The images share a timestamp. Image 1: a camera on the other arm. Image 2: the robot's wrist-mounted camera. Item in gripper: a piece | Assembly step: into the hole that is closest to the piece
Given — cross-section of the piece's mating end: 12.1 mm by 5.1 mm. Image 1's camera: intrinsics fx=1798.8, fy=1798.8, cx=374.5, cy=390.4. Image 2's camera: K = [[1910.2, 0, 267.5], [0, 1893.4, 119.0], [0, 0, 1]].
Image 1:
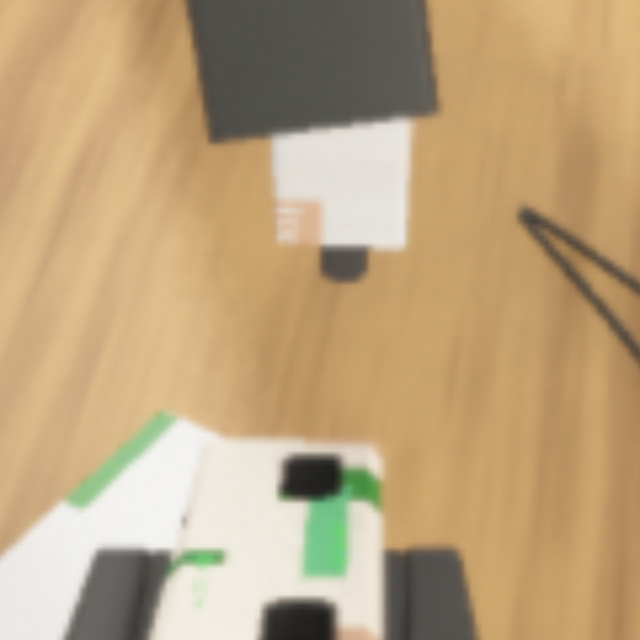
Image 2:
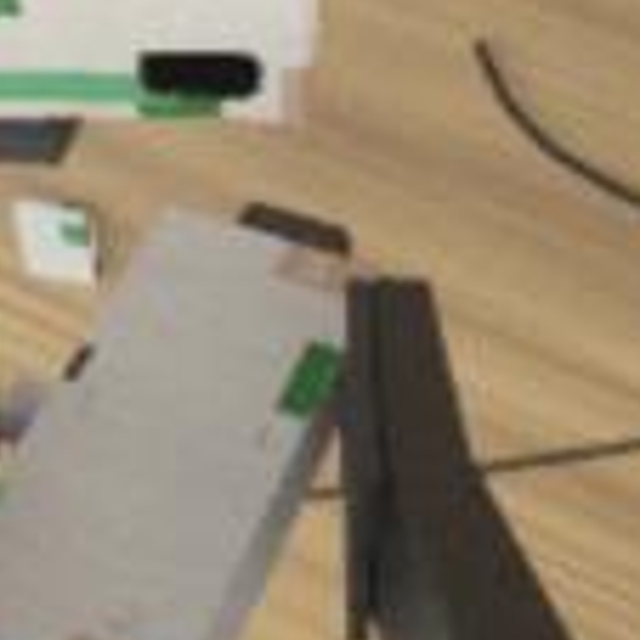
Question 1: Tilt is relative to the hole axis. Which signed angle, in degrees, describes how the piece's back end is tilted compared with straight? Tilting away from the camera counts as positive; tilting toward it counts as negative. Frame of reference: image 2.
+1.5°

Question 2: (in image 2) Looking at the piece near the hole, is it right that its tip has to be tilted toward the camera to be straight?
No

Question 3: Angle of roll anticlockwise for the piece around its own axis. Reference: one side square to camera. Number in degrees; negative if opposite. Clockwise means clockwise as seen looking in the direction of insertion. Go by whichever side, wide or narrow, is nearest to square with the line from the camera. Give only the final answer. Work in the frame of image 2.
16.7

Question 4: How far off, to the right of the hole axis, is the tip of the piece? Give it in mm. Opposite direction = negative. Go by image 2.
11

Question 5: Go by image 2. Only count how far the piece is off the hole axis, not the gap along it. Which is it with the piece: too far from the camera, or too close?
Too far from the camera, 3 mm.

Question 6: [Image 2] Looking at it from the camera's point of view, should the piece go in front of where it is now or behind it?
front

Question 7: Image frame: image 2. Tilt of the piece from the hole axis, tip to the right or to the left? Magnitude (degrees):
19.9° right

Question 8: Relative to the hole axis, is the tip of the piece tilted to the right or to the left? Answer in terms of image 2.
right

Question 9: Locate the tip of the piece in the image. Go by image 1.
[345, 251]

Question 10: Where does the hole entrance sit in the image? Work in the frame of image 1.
[312, 475]

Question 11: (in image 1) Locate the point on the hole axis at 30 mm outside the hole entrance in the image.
[308, 196]

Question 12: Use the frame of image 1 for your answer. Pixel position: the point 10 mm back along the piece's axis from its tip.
[346, 171]

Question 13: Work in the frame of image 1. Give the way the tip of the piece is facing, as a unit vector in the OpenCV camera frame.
[-0.02, 0.78, 0.63]

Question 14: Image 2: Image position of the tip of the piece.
[298, 230]

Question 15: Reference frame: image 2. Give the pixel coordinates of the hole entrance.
[202, 75]

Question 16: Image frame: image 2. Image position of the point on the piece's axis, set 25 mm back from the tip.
[206, 399]

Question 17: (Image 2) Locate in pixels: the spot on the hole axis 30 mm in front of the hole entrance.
[189, 258]

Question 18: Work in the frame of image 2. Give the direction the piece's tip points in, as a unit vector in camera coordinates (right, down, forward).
[0.35, -0.59, 0.72]

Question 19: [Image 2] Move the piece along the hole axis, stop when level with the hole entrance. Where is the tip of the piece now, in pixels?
[298, 102]

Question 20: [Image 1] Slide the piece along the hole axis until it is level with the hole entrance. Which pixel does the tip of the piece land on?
[346, 440]

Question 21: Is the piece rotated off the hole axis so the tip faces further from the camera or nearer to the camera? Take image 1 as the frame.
further

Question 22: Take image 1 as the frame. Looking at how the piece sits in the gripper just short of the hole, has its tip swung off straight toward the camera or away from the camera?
Its tip has swung 19.9° away from the camera.
